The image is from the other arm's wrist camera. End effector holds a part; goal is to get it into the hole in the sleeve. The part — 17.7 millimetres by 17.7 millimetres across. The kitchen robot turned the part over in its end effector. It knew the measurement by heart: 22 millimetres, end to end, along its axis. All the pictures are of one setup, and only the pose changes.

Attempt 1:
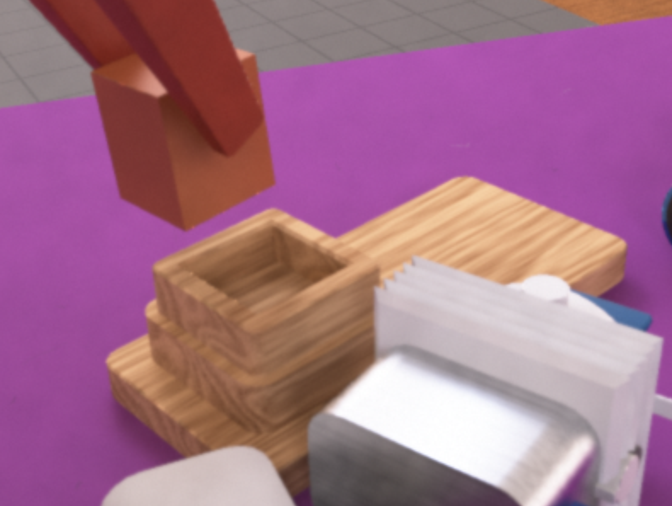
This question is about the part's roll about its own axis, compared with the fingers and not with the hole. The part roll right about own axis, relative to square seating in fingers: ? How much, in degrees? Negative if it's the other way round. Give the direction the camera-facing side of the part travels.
0

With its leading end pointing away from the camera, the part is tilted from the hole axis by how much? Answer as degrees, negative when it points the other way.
-1

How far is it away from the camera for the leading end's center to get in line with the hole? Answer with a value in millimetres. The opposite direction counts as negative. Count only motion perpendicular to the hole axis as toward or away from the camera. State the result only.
-6.7

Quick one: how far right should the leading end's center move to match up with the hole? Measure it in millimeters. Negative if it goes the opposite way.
9.5

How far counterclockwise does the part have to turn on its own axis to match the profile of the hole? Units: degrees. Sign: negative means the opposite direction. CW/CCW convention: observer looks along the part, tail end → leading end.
0

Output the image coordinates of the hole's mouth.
[264, 263]

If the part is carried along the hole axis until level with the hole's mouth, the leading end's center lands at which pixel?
[203, 247]

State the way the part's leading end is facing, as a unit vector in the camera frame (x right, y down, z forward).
[0.14, 0.85, 0.50]

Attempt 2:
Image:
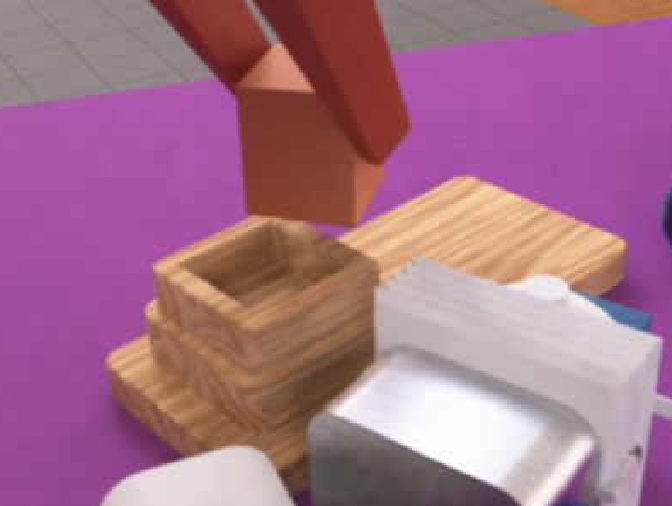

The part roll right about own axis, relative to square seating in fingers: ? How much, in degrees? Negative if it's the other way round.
30

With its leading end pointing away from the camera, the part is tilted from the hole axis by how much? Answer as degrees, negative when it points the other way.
0

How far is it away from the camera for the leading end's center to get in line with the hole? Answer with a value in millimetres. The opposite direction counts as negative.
-8.5

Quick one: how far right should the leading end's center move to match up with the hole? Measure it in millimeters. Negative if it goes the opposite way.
-8.9

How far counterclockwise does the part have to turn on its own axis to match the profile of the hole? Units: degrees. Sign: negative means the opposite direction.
-30

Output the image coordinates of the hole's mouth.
[264, 263]

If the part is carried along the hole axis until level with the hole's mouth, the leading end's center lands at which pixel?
[318, 233]

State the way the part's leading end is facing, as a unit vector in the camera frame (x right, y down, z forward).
[0.06, 0.86, 0.51]

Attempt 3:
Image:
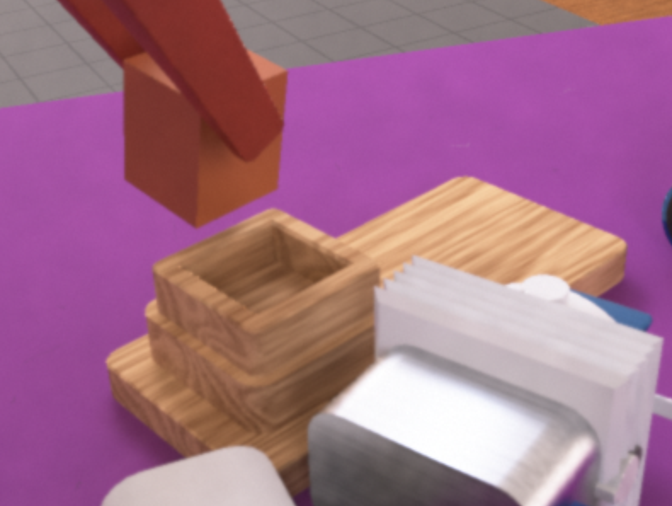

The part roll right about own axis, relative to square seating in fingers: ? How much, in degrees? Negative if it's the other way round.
11

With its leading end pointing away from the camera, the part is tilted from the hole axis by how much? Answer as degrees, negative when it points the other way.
6

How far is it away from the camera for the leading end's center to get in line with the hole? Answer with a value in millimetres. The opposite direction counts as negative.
-12.7

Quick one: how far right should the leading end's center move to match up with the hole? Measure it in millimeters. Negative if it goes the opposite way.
9.0

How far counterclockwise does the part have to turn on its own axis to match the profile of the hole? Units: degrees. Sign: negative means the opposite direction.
-4

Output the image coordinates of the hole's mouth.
[264, 263]

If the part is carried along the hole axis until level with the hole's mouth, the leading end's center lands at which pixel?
[205, 228]

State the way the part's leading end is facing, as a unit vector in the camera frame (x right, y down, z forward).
[-0.07, 0.81, 0.59]

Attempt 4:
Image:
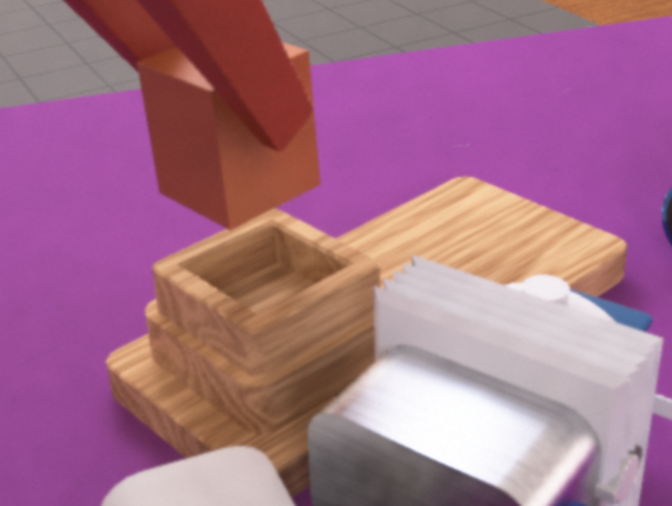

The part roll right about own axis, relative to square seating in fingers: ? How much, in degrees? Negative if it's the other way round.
0

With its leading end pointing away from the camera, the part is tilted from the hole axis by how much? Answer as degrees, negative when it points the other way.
0

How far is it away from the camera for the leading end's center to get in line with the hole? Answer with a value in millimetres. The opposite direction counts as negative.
-2.3

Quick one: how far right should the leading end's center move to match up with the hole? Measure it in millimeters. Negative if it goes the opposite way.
3.0

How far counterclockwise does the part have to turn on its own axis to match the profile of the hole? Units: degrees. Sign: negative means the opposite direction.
0

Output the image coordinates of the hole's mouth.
[264, 263]

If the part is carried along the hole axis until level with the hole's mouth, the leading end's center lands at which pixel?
[244, 257]

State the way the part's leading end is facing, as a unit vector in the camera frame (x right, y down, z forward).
[0.10, 0.86, 0.51]

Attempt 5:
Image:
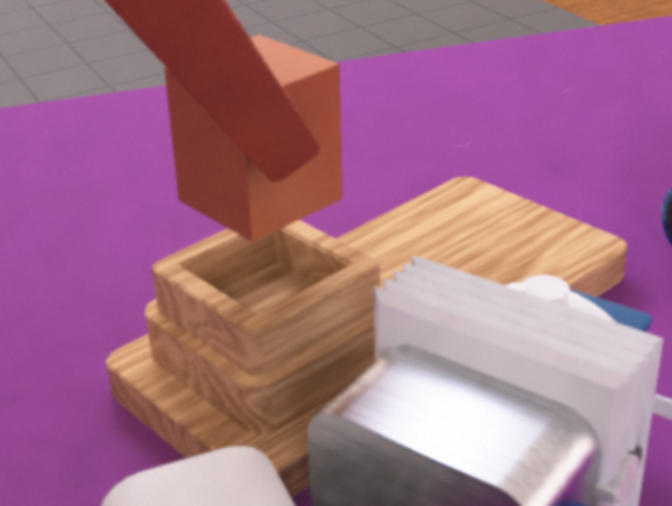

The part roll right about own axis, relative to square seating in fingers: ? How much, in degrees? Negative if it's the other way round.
26

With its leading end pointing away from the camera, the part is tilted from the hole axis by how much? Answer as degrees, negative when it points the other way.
0

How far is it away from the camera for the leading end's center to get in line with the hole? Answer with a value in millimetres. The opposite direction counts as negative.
0.4

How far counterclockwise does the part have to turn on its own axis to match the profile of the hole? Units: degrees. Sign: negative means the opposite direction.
0

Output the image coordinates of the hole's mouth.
[264, 263]

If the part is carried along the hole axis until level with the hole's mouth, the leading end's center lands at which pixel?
[264, 265]

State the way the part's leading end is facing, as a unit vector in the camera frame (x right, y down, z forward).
[0.06, 0.86, 0.51]

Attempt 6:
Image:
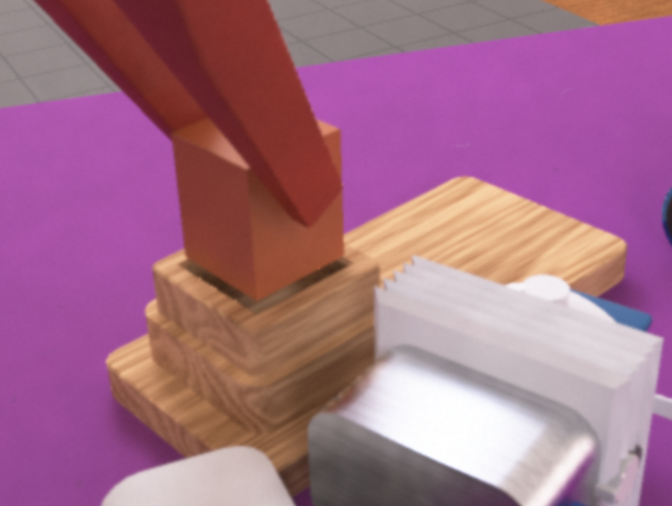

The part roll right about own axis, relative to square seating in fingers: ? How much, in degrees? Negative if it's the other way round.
0

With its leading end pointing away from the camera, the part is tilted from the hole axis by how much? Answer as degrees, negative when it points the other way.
0

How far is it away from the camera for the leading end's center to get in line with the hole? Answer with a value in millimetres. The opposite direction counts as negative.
0.0

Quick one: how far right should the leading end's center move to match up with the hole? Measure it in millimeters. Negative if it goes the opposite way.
0.0

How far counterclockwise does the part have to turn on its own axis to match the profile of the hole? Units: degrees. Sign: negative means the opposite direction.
0

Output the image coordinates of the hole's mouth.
[264, 263]

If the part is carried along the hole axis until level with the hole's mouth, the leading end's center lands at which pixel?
[264, 263]

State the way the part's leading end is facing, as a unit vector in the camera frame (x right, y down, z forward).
[0.06, 0.86, 0.51]

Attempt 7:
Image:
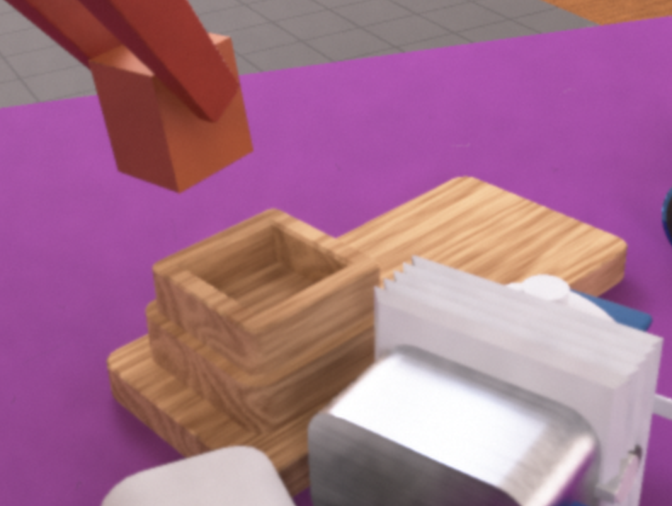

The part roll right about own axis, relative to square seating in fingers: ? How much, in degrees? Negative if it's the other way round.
0

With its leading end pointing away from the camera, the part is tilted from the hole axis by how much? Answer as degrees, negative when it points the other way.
-1

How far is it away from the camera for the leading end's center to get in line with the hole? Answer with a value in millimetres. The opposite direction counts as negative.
-32.2

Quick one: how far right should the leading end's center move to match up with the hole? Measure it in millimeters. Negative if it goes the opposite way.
11.6

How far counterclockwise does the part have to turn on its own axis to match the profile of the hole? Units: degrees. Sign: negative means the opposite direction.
-4

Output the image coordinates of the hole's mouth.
[264, 263]

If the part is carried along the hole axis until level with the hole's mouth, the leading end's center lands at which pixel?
[187, 176]

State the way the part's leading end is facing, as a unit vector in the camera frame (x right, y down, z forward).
[0.18, 0.85, 0.49]

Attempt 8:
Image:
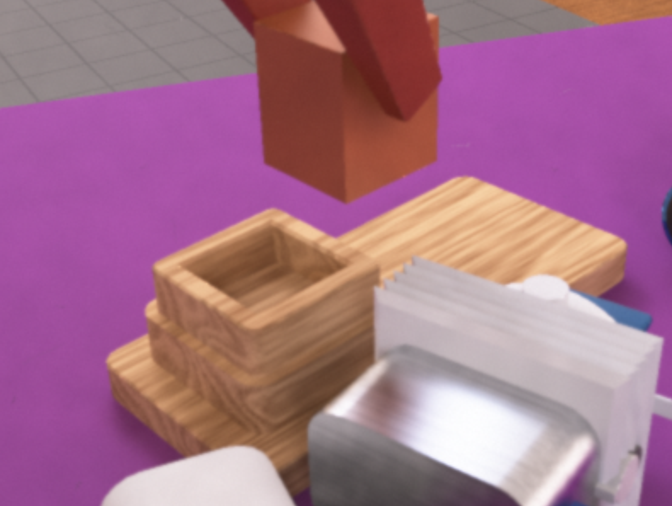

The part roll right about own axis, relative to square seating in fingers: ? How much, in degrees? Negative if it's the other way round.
0

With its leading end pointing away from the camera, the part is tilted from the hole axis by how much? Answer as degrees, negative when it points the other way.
0

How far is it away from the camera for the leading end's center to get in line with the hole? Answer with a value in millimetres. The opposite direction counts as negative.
3.9

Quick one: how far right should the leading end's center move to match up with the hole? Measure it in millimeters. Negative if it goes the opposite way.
-13.5

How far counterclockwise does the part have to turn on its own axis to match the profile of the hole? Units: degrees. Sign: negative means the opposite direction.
1

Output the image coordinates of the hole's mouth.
[264, 263]

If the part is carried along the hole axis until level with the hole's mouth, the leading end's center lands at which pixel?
[352, 273]

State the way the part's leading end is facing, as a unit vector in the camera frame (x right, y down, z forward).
[0.07, 0.86, 0.51]
